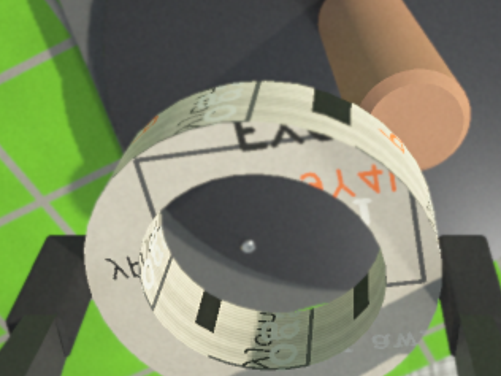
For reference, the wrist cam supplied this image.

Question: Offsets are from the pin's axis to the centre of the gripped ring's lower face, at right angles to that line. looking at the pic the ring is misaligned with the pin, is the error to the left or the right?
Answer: to the left

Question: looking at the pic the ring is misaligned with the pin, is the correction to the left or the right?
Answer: to the right

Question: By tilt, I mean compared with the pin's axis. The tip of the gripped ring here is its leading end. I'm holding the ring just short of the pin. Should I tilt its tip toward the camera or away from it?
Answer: Toward the camera.

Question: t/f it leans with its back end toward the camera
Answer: true

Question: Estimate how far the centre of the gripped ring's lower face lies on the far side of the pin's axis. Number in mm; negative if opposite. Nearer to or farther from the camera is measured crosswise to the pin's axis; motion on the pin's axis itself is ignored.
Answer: -12.3

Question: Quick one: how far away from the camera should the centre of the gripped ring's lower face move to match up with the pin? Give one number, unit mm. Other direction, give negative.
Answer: 12.3

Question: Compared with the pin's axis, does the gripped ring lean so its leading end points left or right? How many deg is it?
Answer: Right, 9°

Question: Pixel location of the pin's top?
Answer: (415, 128)

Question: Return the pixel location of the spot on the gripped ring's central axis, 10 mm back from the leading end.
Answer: (263, 270)

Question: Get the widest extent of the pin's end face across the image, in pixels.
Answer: 100 px

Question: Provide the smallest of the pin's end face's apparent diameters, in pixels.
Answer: 83 px

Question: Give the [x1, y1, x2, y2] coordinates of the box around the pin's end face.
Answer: [366, 83, 463, 169]

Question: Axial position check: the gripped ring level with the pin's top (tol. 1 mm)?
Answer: No

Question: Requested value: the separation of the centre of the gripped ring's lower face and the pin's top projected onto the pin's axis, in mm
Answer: 33.0 mm

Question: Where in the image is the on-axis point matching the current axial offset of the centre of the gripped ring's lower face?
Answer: (467, 232)

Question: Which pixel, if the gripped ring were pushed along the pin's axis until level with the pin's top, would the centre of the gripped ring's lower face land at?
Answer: (259, 119)
